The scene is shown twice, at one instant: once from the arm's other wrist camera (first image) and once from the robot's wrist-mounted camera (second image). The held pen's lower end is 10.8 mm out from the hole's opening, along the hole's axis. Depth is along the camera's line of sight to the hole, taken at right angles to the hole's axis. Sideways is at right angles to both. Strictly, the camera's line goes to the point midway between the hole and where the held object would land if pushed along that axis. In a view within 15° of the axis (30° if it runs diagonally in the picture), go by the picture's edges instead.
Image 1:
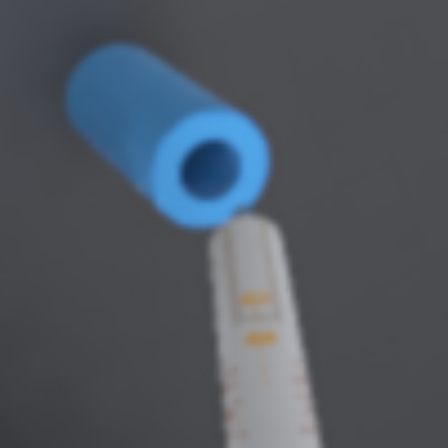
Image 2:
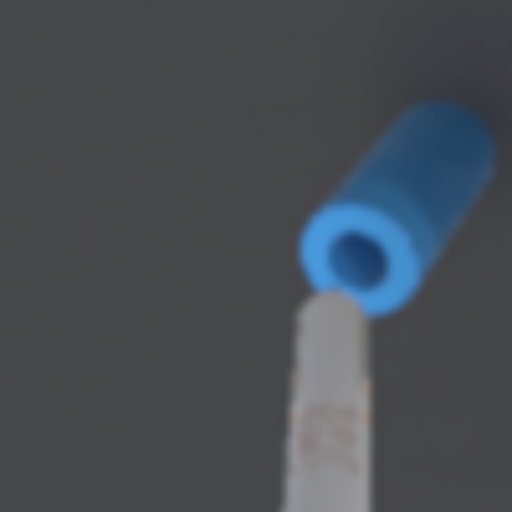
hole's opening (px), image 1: (211, 170)
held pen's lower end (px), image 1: (240, 206)
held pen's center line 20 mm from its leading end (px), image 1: (251, 286)
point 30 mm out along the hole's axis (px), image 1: (312, 247)
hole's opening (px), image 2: (358, 261)
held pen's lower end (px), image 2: (333, 289)
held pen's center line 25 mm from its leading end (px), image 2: (331, 374)
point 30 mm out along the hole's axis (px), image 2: (273, 372)
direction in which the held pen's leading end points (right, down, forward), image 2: [0.07, -0.54, 0.84]
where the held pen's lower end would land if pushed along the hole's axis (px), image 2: (362, 252)
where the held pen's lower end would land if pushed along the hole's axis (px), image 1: (207, 180)
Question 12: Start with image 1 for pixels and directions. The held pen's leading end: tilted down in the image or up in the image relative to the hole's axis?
up
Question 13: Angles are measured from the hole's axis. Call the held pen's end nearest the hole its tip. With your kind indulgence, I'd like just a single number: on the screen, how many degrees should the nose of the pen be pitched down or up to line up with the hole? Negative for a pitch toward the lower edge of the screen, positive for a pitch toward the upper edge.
-7.0°
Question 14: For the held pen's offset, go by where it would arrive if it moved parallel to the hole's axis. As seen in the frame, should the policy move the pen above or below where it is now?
Above
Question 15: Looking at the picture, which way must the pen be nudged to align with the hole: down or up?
Up
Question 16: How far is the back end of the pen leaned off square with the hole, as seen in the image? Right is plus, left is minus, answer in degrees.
-19.4°
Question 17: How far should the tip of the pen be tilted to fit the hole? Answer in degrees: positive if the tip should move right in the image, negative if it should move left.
-19.4°
